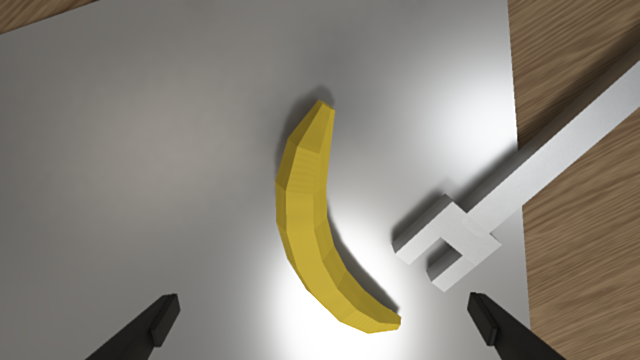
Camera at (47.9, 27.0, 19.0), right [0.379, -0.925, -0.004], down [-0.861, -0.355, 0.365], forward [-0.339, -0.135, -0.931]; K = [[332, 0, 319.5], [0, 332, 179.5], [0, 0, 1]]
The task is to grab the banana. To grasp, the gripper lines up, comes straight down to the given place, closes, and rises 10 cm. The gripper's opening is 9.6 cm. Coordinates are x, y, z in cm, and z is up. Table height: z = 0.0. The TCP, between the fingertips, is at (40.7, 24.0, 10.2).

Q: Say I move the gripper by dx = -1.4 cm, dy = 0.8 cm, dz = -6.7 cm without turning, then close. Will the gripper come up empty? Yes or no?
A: Yes

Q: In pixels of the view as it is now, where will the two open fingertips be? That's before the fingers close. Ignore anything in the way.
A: (209, 227) and (389, 226)

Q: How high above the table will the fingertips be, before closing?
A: 3.5 cm

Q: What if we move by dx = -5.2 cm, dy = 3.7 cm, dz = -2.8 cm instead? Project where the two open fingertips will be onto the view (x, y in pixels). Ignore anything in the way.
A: (95, 318) and (309, 318)

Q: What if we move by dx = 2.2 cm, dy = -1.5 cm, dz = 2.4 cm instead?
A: (220, 323) and (607, 322)
